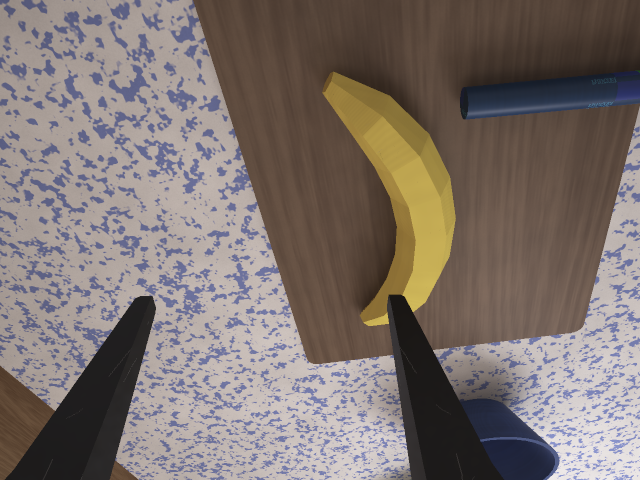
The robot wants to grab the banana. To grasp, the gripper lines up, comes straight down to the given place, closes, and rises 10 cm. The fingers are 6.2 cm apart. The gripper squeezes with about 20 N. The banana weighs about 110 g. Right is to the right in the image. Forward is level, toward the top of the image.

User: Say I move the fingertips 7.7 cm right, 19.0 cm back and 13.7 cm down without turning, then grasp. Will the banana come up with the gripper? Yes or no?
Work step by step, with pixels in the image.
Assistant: Open fingertips: (361, 341) and (445, 340)
Their height above the table: 1.4 cm
Way in: clear.
Between the pads: nothing. They close 1.6 cm to the side of it.
Answer: No

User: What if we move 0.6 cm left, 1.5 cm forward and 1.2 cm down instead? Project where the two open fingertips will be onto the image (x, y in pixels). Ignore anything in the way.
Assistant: (130, 230) and (363, 229)

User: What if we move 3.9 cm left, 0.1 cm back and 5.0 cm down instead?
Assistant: (75, 198) and (256, 198)

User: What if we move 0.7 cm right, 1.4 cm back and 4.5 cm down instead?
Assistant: (214, 233) and (389, 233)

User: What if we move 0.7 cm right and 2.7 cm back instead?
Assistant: (196, 364) and (402, 362)

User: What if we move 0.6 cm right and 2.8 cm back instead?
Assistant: (194, 365) and (399, 363)

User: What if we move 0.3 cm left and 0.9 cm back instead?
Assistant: (149, 325) and (373, 323)

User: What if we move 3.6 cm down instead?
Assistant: (180, 218) and (372, 218)
